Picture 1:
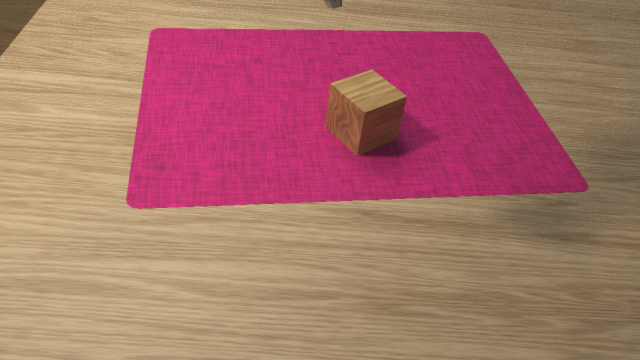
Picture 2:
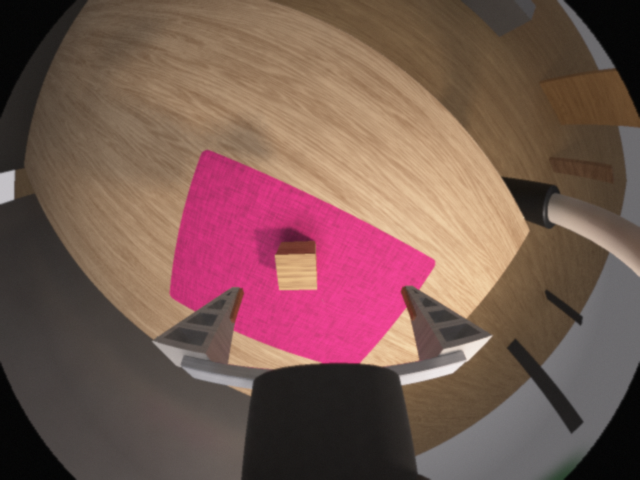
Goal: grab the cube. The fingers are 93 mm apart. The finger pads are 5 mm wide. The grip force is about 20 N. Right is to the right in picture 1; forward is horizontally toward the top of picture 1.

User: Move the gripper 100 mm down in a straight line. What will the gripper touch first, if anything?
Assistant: Nothing
